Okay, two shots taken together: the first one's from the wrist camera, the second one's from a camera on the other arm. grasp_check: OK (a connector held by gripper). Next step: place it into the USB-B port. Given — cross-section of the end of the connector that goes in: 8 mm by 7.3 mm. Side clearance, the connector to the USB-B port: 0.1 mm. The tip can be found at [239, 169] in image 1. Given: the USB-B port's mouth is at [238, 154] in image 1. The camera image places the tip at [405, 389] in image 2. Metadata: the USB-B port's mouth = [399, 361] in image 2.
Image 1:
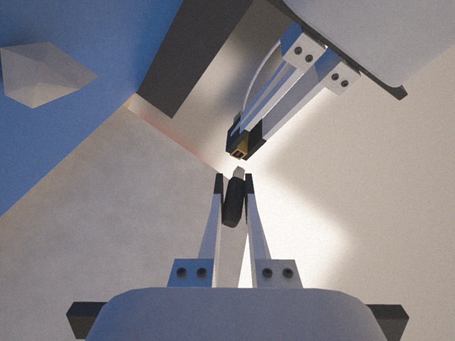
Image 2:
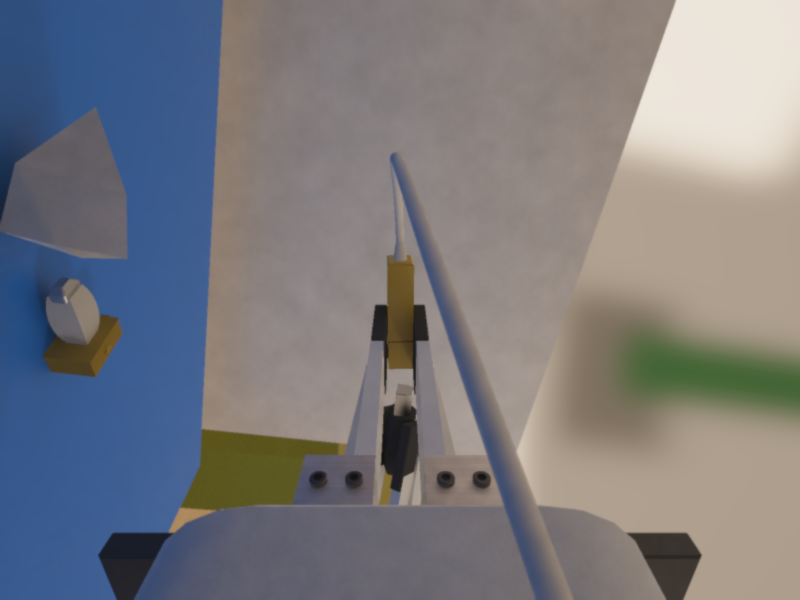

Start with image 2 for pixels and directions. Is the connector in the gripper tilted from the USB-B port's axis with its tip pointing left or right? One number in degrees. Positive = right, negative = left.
5
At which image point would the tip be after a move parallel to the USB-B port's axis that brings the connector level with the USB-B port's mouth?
[405, 361]
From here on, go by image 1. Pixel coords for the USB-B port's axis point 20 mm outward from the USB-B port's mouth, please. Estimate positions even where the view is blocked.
[236, 174]
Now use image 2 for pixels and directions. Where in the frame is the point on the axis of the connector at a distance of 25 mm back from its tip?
[399, 433]
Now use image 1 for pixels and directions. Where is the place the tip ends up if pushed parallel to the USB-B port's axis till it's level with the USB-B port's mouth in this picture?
[240, 155]
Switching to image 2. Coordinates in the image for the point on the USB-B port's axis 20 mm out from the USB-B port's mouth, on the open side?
[399, 399]
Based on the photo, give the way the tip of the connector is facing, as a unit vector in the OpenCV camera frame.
[0.09, -0.90, -0.42]
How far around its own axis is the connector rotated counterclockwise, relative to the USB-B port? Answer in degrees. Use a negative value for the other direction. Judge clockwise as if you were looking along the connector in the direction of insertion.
9
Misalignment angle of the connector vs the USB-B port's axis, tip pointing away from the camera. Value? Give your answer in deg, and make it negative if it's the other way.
1
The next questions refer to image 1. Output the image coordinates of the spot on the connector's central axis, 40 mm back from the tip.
[231, 213]
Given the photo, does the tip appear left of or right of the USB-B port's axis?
right
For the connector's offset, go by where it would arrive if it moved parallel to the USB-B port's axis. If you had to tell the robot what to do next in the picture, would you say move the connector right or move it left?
I'd say move it left.
